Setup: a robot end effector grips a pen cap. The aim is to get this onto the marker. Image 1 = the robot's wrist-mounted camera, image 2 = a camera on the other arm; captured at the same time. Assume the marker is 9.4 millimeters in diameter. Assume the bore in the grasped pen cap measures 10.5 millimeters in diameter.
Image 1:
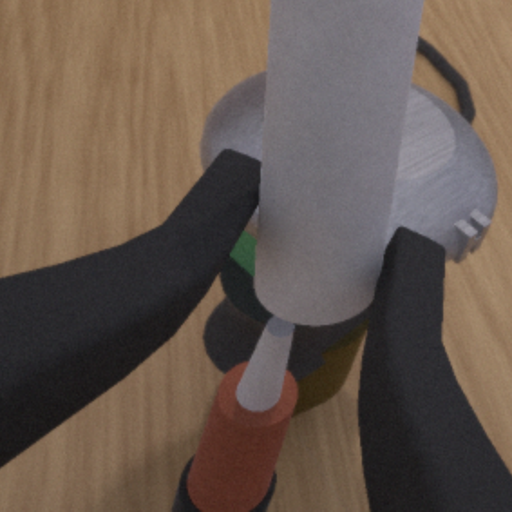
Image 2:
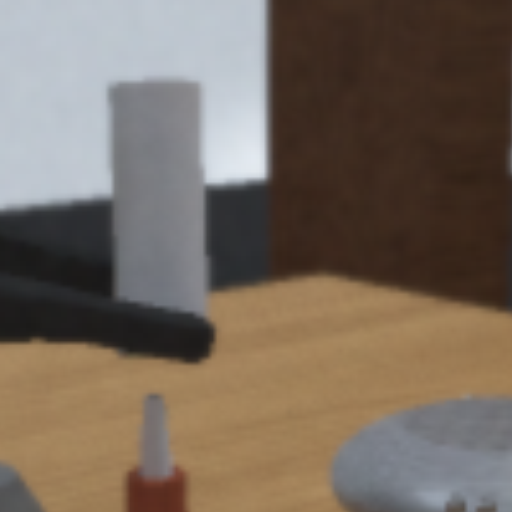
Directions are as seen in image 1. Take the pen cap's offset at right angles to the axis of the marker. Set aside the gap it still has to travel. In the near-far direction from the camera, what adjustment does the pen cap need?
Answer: Move it nearer the camera.
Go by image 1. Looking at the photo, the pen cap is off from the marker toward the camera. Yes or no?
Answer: No
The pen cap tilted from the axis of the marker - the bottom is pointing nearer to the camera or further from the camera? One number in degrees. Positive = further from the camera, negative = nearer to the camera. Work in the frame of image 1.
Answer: -2
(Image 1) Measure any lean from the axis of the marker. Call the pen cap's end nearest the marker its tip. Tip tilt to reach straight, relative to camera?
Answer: 2° away from the camera.
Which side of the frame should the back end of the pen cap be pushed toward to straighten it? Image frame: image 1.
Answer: Right
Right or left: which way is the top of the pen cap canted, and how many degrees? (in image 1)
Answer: Left, 10 degrees
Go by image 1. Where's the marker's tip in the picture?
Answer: [280, 326]
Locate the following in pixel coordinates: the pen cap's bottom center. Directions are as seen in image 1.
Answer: [318, 281]
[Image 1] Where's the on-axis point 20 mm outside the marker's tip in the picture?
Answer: [328, 183]
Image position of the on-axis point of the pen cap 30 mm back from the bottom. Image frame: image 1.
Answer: [346, 20]
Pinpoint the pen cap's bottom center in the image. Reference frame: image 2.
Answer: [163, 356]
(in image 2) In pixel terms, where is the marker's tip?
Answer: [153, 397]
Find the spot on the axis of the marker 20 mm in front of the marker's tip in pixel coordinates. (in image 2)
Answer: [149, 253]
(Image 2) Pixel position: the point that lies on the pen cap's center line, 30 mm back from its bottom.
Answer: [156, 129]
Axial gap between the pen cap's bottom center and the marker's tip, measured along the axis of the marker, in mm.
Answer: 6 mm
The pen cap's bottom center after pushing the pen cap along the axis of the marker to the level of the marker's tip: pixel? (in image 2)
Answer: [165, 401]
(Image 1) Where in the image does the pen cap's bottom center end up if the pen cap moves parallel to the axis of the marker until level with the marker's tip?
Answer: [303, 322]
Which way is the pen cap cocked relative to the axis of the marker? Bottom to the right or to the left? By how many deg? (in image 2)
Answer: 0 deg
